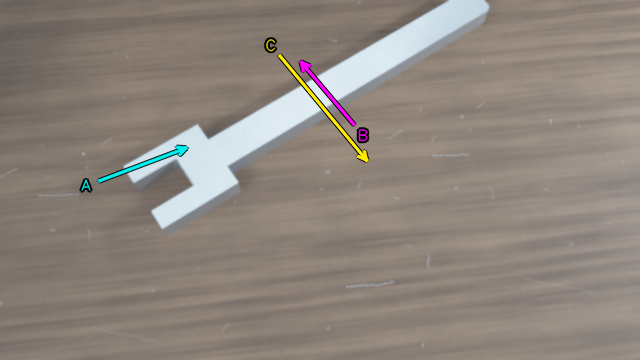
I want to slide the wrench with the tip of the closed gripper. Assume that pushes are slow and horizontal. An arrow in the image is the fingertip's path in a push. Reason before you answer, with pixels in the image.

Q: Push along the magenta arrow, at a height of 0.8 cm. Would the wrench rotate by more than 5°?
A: Center of mass: [311, 103]
Path: [353, 124] to [301, 62]
Looking along the push, its line passes 1.2 cm right of the center of mass.
Pushing on the right turns it counterclockwise.
Answer: Yes.
